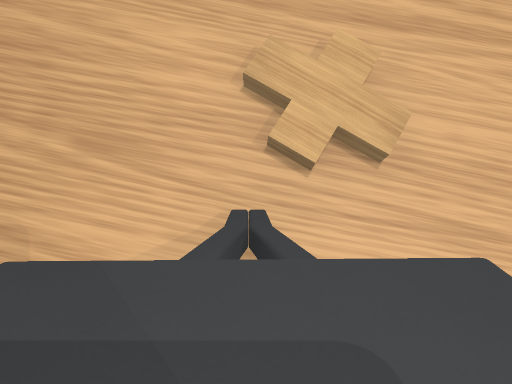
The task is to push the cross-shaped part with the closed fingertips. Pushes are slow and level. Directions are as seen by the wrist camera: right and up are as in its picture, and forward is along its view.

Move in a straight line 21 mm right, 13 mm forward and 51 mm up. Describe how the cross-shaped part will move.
It slides, and turns clockwise by about 10° (seen from above).

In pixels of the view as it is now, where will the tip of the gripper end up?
[291, 115]

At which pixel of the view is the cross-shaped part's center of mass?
[324, 98]

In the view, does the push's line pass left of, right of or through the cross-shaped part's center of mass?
Left of it
